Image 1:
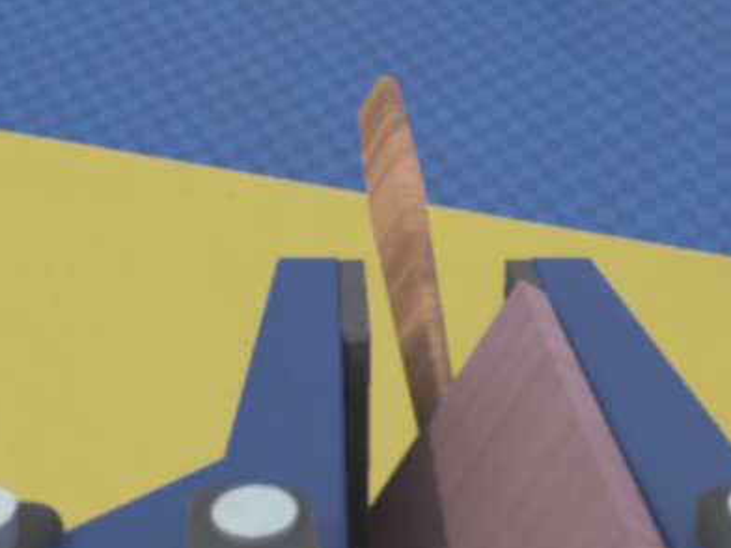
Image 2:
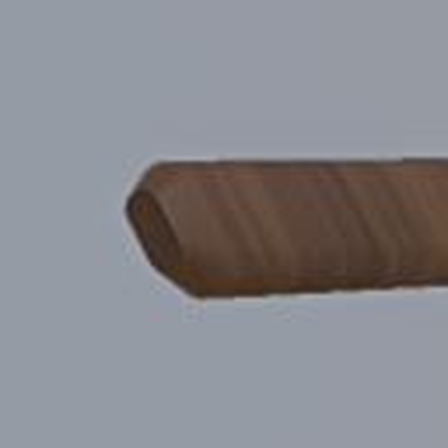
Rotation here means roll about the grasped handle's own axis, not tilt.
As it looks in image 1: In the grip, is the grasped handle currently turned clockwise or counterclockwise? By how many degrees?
30 deg clockwise
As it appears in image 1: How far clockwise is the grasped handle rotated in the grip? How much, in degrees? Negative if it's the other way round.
30
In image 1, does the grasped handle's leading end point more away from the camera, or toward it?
away
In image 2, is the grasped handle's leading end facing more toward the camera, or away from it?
toward
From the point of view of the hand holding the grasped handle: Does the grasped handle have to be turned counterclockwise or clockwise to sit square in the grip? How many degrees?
30 deg counterclockwise
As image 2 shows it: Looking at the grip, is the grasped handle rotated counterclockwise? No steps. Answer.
yes
